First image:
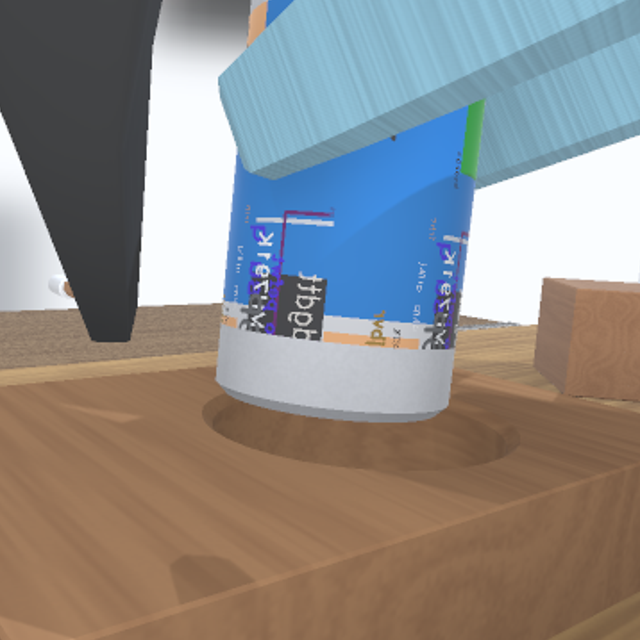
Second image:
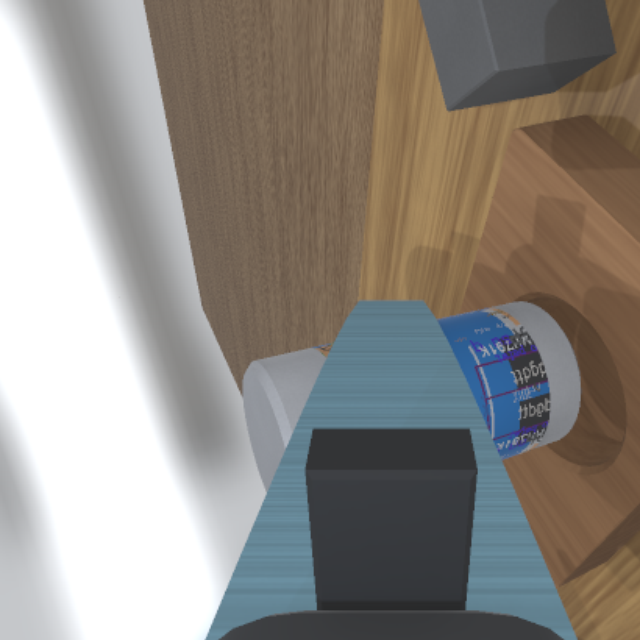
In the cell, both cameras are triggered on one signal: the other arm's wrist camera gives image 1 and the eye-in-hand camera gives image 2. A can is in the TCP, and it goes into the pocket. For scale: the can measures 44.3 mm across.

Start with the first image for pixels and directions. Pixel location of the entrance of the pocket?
[357, 417]

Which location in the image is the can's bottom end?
[329, 398]

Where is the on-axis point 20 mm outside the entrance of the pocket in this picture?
[365, 310]

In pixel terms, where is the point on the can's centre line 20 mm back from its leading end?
[340, 295]

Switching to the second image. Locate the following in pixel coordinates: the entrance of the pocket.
[553, 385]

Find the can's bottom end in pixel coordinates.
[534, 371]

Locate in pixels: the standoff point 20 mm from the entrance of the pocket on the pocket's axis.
[499, 406]

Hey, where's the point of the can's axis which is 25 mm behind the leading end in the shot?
[466, 390]

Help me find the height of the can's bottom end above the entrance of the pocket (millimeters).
1.9

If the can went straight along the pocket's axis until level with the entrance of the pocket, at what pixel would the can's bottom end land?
[539, 369]

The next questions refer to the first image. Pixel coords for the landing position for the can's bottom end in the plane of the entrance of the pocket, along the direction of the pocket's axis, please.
[328, 408]

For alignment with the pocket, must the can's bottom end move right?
yes

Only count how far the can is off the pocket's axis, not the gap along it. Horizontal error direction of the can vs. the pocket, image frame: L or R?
L

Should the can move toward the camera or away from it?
toward

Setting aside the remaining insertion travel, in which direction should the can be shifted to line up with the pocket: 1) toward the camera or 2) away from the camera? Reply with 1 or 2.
1

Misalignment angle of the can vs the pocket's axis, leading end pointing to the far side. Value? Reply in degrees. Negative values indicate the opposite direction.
-5

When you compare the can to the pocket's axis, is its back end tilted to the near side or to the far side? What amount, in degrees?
5 degrees to the far side

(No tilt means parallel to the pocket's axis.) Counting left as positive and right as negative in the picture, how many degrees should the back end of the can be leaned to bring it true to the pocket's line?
2°

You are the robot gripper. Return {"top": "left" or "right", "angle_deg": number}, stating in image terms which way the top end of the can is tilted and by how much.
{"top": "right", "angle_deg": 2}

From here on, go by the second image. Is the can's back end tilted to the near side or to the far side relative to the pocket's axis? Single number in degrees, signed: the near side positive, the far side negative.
3
